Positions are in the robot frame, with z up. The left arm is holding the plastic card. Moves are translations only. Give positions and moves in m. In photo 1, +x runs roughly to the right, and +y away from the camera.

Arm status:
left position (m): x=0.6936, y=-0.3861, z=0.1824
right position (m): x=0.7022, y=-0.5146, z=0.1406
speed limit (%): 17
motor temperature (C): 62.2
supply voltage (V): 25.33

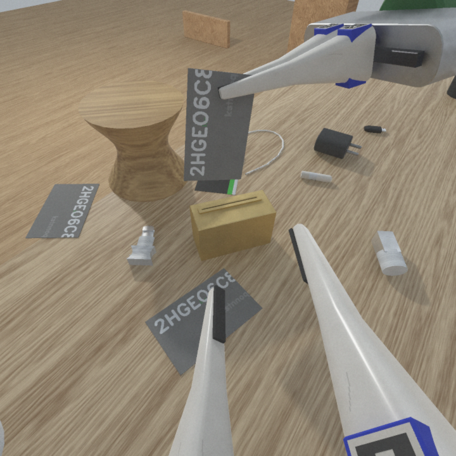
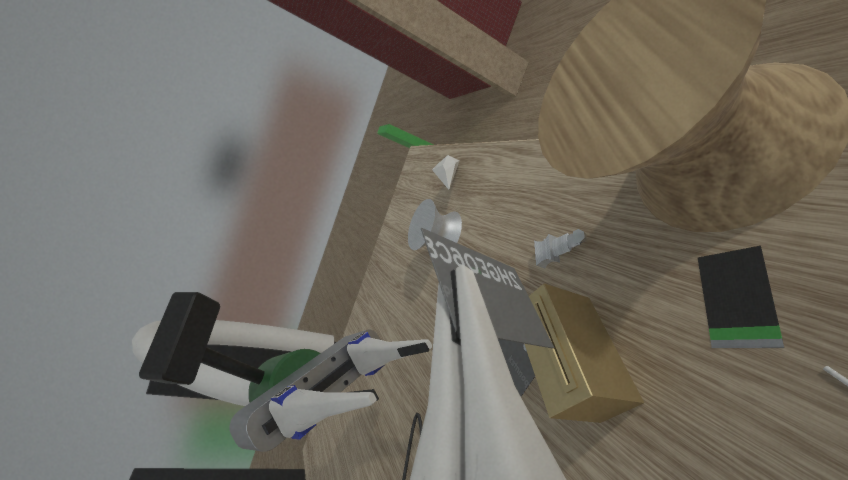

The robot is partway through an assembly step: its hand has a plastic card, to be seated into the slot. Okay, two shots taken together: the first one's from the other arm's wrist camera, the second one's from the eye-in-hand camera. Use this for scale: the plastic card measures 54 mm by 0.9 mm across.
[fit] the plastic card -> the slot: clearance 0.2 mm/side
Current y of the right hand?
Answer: -0.5146 m

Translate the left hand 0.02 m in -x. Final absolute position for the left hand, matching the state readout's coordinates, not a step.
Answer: x=0.6736, y=-0.3861, z=0.1824
